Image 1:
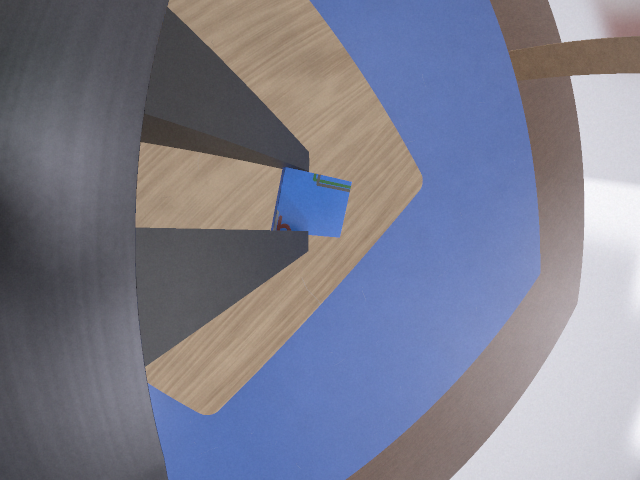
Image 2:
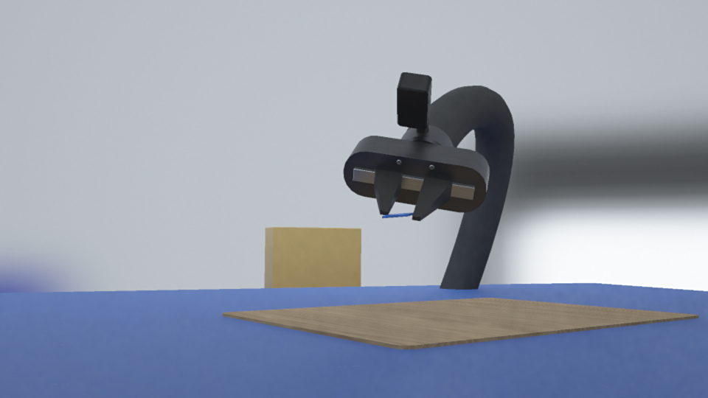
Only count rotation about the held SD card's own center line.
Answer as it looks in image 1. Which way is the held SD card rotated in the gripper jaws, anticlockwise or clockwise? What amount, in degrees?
Clockwise, 14 degrees
